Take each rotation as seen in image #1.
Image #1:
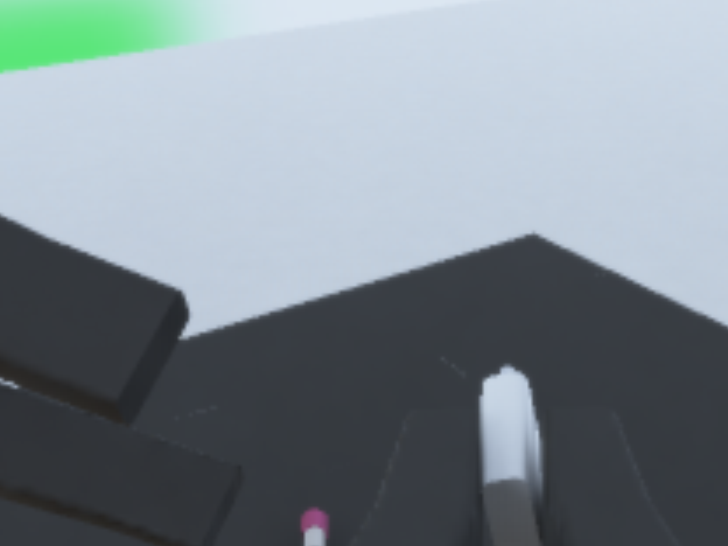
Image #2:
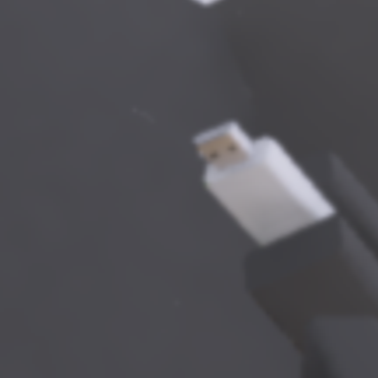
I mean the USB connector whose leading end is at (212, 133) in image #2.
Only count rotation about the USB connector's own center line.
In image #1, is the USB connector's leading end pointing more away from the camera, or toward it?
away
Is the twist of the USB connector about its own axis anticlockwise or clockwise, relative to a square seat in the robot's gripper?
anticlockwise
